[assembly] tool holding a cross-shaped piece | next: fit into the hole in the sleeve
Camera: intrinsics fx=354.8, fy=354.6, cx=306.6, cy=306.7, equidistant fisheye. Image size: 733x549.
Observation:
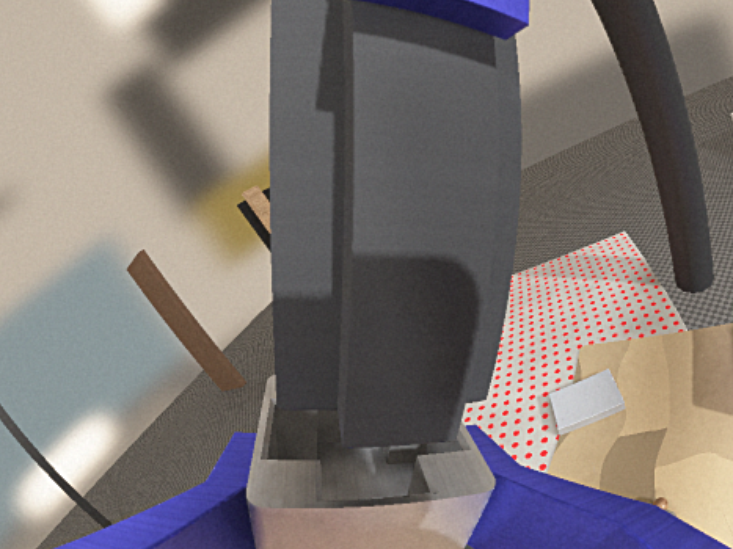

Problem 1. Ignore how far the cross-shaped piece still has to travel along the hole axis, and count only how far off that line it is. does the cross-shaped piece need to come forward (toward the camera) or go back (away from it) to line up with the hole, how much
back, 1.2 mm

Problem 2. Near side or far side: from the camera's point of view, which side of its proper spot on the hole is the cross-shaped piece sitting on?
Near side

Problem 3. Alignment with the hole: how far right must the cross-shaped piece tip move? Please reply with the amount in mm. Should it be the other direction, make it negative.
-2.1

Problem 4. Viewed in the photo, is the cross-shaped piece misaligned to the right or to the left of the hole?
Right

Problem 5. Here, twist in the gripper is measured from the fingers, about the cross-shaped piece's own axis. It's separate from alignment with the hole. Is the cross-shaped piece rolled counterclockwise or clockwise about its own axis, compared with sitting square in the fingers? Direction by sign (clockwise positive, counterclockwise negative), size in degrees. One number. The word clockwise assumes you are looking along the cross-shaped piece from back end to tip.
0

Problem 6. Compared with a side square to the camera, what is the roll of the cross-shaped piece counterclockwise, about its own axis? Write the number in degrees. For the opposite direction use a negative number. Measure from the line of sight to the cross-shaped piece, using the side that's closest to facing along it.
13
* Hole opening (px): [363, 425]
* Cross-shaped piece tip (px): [378, 386]
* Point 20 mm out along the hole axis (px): [371, 335]
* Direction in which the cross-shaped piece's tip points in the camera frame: [0.00, 0.95, 0.32]
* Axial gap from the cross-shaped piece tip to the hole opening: 10.3 mm
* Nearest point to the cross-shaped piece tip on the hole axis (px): [368, 381]
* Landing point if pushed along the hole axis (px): [373, 429]
